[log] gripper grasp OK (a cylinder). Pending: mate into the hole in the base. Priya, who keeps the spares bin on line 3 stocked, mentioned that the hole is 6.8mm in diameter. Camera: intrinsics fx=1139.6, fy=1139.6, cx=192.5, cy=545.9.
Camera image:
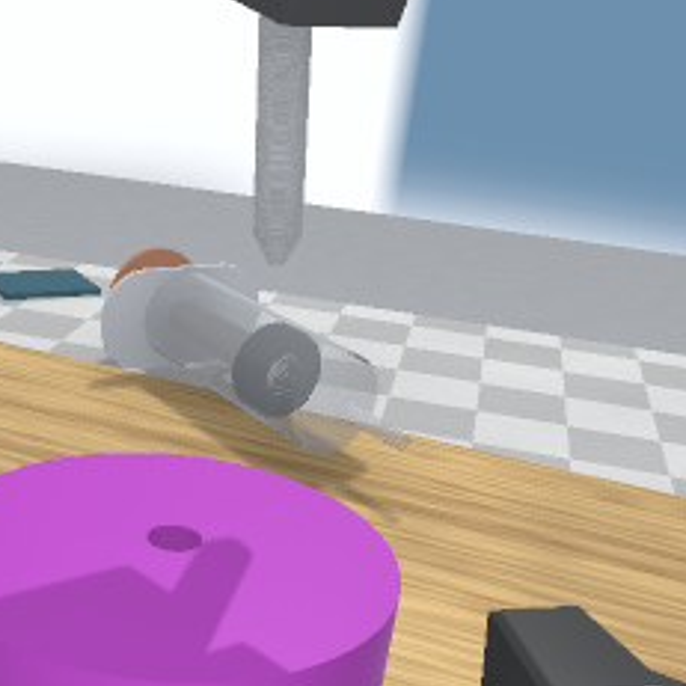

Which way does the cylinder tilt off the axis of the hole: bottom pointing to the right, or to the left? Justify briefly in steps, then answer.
Bottom at (276, 264)
20 mm back along its center line: (283, 93)
If it were straight, that would be at (296, 94)
The difference has a component of 13.4 px to the left
At about 8.52 px/mm, that's 13.4 / 8.52 = 1.6 mm
Its top leans asin(1.6 / 20) = 5° that way, so its bottom points to the right
Answer: right
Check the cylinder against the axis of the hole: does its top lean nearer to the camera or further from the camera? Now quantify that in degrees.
0 degrees
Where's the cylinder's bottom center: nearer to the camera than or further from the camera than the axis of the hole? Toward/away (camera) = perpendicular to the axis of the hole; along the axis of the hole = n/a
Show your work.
Bottom at (276, 264), hole at (174, 538)
Gap along the axis ≈ 29.0 mm
Pushed straight in, it lands at (251, 473)
Its miss has a component of 71.5 px further from the camera
Scale that way ≈ 3.37 px/mm
Offset = 71.5 / 3.37 = 21.2 mm
Answer: further
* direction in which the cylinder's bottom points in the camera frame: [0.00, 0.89, 0.46]
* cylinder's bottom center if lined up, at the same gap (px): (194, 304)
